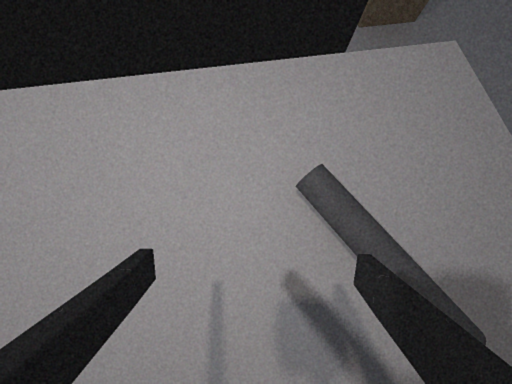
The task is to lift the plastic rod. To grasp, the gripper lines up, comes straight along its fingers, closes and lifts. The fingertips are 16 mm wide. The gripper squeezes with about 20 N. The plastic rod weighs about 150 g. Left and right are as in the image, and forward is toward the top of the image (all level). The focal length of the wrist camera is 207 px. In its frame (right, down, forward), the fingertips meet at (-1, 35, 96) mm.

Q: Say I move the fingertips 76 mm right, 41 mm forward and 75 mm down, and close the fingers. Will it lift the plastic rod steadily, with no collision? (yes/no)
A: no

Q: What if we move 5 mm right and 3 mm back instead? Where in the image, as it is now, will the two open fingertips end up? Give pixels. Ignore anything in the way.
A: (164, 272) and (367, 277)

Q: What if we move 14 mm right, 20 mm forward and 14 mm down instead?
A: (197, 225) and (364, 229)

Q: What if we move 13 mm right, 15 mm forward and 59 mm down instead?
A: (211, 240) and (334, 243)

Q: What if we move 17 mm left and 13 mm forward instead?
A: (123, 236) and (316, 241)
